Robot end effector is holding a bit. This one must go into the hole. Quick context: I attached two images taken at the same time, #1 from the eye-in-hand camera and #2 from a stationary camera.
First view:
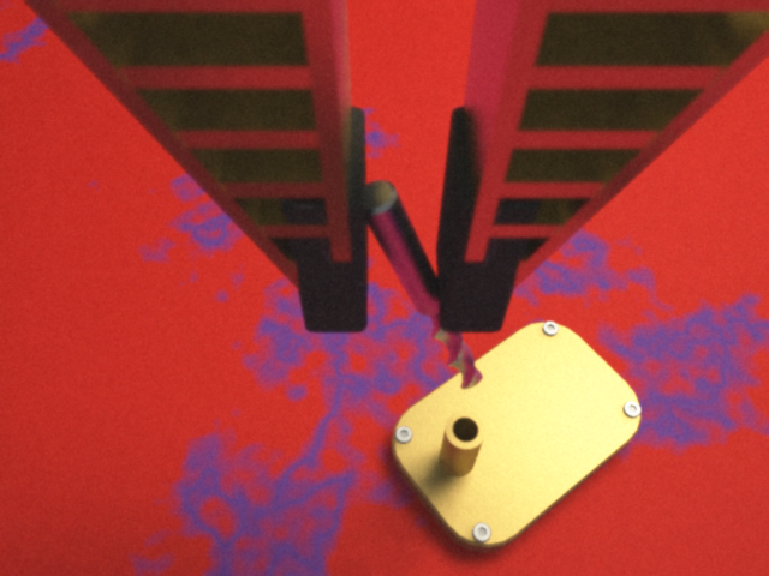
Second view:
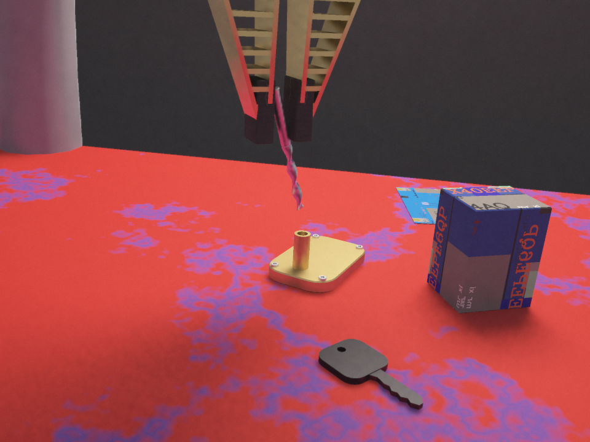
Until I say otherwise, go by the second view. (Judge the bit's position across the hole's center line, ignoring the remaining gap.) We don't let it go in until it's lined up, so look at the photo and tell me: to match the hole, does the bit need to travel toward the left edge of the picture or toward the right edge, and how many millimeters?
Toward the right edge, 2.2 mm

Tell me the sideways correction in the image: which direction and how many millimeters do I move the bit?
Right, 2.2 mm

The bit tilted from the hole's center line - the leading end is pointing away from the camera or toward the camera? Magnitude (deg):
away, 11°

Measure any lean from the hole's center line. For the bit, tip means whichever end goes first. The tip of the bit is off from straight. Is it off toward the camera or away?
away

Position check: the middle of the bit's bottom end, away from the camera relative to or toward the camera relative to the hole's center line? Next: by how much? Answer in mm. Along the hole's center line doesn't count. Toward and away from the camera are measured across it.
away, 5.2 mm

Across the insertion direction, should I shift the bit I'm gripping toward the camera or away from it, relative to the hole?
I should shift it toward the camera.

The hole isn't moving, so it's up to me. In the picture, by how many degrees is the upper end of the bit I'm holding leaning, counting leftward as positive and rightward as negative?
13°

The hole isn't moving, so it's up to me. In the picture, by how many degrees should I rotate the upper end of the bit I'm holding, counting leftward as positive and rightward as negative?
-13°
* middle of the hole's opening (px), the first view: (465, 429)
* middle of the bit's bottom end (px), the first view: (471, 381)
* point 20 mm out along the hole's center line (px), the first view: (476, 392)
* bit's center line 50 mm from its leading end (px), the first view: (411, 266)
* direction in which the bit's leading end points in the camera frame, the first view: [0.29, 0.46, 0.84]
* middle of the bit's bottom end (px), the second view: (299, 208)
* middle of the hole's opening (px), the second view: (302, 233)
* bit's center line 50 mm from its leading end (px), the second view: (281, 123)
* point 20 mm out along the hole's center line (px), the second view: (304, 198)
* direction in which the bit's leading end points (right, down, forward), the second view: [0.19, 0.84, 0.51]
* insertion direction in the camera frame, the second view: [-0.05, 0.93, 0.36]
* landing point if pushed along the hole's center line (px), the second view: (298, 229)
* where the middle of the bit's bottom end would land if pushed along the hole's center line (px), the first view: (465, 405)

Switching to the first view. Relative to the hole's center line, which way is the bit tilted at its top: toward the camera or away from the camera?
toward

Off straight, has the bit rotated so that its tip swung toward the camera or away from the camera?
Away from the camera

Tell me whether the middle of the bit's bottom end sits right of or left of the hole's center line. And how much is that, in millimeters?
left, 1.4 mm

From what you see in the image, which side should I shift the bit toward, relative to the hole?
The right
